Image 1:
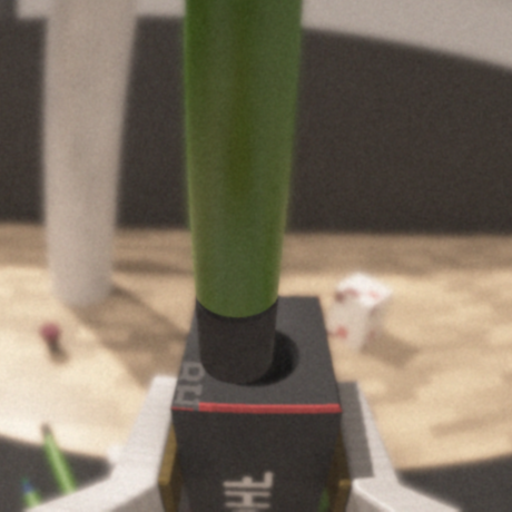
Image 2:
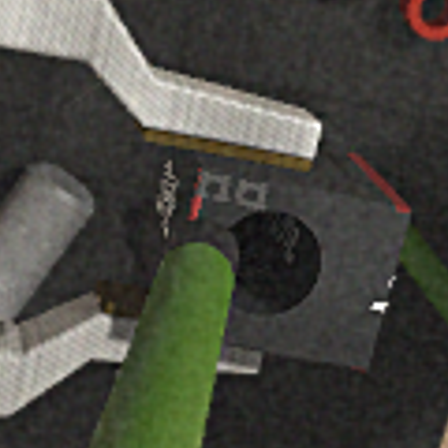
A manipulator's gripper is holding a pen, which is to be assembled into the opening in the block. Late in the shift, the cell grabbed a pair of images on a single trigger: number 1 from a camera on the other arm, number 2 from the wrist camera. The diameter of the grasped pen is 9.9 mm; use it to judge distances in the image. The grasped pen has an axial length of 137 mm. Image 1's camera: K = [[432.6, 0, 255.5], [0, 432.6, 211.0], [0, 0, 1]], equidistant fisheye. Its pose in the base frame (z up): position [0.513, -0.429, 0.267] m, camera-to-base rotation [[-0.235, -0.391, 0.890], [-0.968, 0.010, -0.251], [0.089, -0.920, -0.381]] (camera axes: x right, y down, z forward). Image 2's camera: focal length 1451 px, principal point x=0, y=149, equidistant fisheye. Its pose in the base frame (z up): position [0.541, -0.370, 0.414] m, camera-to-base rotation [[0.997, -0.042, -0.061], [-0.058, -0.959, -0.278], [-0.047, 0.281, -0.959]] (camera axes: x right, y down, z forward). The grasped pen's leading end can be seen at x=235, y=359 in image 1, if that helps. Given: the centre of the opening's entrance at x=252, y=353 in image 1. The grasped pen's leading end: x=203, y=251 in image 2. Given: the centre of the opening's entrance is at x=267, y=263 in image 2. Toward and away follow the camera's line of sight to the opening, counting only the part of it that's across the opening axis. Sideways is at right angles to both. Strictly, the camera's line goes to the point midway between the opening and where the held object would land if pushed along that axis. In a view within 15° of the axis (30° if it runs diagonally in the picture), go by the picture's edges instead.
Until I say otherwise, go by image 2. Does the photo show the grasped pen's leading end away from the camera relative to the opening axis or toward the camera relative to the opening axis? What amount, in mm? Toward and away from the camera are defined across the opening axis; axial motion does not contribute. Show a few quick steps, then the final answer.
Image 2: leading end at x=203, y=251, opening at x=267, y=263
Image 1: leading end at x=235, y=359, opening at x=252, y=353
Let g be the gap along the axis, d the offset away from image 2's camera, and s the offset to the right in image 2
s ≈ -7.6 mm
In image 2 it looks -5.6 mm out along the axis: 0.32 g + 0.95 d + 0.05 s = -5.6
In image 1 it looks -0.8 mm out along the axis: 0.75 g + 0.39 d + 0.53 s = -0.8
Solving: g = 8.7 mm, d = -8.4 mm
Answer: 8.4 mm toward

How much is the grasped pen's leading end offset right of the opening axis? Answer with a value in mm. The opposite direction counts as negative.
-7.6

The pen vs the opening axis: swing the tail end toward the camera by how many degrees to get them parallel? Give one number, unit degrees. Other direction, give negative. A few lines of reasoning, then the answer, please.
Leading end at x=203, y=251
50 mm back along its center line: x=166, y=377
If it were straight, that would be at x=252, y=383
The difference has a component of 36.4 px toward the camera
At about 8.8 px/mm, that's 36.4 / 8.8 = 4.1 mm
Its tail end leans asin(4.1 / 50) = 5° that way, so its leading end points away from the camera
Answer: -5
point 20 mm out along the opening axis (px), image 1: x=254, y=249
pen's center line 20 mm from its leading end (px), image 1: x=237, y=242
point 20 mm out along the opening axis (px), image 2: x=289, y=306
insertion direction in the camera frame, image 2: [0.03, -0.21, 0.98]
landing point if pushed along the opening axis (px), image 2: x=197, y=234
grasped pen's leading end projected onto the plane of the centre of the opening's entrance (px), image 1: x=236, y=401

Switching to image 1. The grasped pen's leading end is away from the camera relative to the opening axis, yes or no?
no

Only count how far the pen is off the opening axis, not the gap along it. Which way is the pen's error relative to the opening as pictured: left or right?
Left
